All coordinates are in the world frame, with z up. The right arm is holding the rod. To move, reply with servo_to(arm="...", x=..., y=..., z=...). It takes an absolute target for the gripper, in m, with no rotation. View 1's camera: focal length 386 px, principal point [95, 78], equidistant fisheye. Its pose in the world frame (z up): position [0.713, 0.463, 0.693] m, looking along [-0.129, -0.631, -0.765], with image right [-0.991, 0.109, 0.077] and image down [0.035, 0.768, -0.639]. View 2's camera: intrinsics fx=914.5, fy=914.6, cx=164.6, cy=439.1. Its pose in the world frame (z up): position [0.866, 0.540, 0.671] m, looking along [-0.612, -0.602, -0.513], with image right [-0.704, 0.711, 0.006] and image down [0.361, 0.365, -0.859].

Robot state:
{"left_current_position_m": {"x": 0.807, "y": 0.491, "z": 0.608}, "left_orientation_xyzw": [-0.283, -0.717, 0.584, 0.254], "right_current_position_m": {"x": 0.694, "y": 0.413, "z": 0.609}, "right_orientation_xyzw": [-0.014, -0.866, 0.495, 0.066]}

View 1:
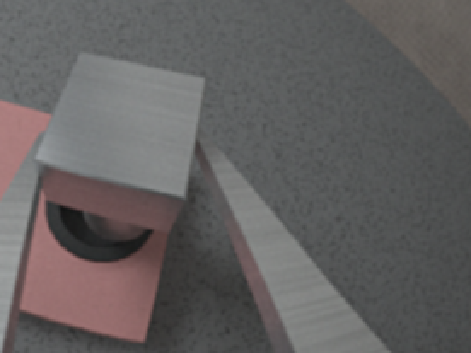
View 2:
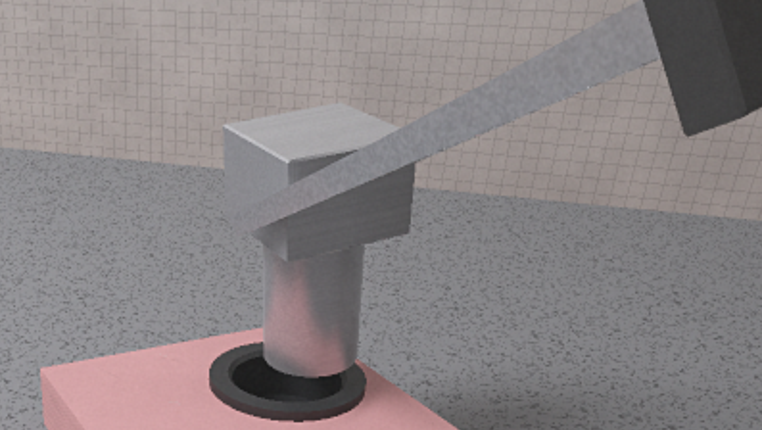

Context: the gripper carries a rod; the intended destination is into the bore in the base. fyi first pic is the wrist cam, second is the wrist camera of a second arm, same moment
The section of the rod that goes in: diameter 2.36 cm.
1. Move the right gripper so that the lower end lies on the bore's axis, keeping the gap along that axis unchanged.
servo_to(arm="right", x=0.699, y=0.410, z=0.609)
